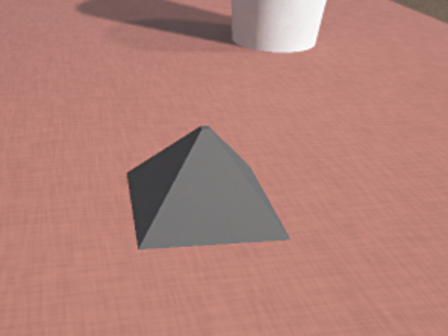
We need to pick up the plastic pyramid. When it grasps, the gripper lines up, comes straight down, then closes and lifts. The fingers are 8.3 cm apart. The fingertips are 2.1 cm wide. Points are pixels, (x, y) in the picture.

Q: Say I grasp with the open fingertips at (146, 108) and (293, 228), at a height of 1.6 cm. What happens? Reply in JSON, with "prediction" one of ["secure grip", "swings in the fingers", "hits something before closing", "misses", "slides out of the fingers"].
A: {"prediction": "slides out of the fingers"}
